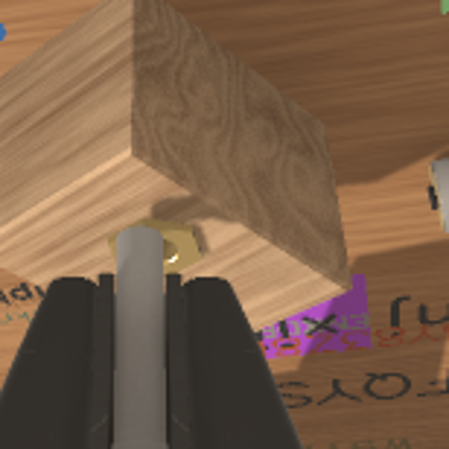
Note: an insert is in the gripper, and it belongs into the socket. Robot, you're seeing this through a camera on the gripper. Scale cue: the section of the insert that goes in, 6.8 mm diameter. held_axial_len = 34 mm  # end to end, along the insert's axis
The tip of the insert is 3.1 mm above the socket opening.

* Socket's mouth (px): (155, 251)
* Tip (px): (139, 239)
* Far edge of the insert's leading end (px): (140, 251)
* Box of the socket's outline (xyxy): [133, 239, 177, 263]
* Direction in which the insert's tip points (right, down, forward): [0.00, -0.74, 0.67]
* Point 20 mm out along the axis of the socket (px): (156, 372)
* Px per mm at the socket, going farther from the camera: 3.5
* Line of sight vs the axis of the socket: 57 deg
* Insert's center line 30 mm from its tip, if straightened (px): (139, 441)
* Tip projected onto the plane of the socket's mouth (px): (140, 221)

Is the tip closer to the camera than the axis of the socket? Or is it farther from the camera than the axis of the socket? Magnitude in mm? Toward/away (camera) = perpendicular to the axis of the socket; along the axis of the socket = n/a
Closer, 8 mm

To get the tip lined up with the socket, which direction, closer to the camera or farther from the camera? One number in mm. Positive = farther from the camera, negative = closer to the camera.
+8

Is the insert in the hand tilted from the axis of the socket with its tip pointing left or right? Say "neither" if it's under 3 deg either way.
neither
